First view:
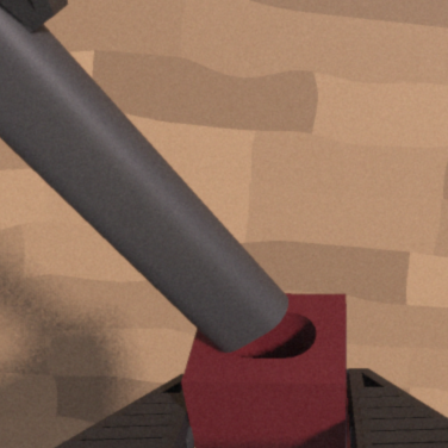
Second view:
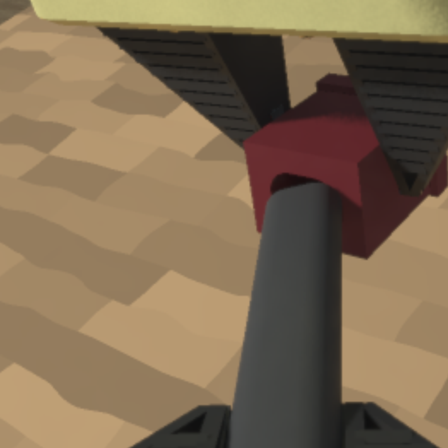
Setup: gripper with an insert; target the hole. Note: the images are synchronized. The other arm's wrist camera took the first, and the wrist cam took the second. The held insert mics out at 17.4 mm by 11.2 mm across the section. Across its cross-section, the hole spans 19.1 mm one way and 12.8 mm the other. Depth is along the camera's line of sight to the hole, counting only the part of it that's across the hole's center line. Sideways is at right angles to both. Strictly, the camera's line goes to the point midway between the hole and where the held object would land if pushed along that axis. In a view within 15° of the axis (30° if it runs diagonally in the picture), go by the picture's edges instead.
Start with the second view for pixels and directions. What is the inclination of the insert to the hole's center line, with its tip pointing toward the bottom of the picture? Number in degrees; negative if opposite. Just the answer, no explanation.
-19
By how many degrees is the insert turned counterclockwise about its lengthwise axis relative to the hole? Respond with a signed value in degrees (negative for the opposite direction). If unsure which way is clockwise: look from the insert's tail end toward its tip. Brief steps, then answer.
Across its tip, its midline runs from (267, 216) to (341, 199)
Matched to the hole, that would run from (265, 210) to (342, 204)
So it's rolled about 9° counterclockwise
Answer: 9
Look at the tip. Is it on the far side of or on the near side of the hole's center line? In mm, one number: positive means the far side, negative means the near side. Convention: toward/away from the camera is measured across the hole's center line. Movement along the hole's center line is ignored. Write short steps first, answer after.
The second view: tip at (303, 207), hole at (304, 200)
The first view: tip at (252, 321), hole at (270, 334)
Let g be the gap along the axis, d the offset away from the second view's camera, and s the offset downward in the second view
s ≈ 1.3 mm
In the second view it looks 1.2 mm out along the axis: 0.71 g + 0.7 d = 1.2
In the first view it looks -3.2 mm across the axis (right is positive): 0.84 d - 0.53 s = -3.2
Solving: g = 4.6 mm, d = -3.0 mm
Answer: -3.0
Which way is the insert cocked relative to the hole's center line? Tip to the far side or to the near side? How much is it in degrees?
Far side, 25°
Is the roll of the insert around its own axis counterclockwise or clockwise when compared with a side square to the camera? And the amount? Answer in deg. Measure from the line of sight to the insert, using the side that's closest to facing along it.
Counterclockwise, 19°
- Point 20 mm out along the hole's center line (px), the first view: (262, 257)
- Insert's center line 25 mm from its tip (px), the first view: (171, 237)
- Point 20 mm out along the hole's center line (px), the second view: (252, 243)
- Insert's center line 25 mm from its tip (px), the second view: (298, 267)
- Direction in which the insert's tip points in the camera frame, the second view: [-0.01, -0.37, 0.93]
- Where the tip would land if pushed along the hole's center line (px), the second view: (315, 198)
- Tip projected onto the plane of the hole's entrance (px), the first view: (254, 338)
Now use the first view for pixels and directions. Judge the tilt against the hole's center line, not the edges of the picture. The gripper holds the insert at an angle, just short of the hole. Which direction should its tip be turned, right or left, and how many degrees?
Left, 31 degrees
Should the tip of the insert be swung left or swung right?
It should be swung left.
